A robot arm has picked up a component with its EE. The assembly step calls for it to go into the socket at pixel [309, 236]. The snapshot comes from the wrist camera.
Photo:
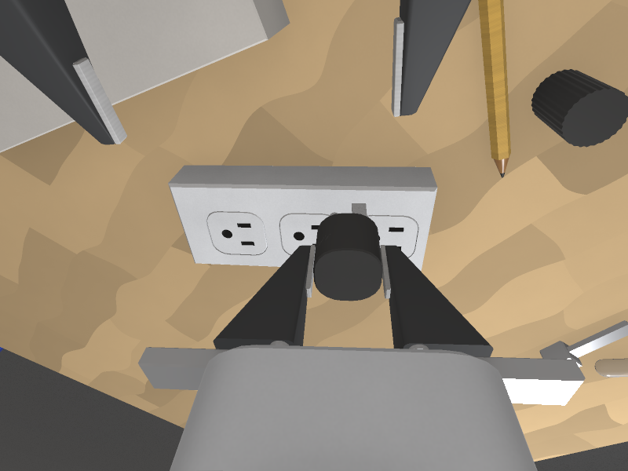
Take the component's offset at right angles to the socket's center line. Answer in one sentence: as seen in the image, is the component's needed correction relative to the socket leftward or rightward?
Its needed correction is leftward.

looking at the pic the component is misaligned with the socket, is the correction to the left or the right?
to the left

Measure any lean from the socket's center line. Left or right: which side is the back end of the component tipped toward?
Right

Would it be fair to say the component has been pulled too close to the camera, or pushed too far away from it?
pulled

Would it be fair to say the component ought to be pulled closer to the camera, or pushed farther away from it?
pushed
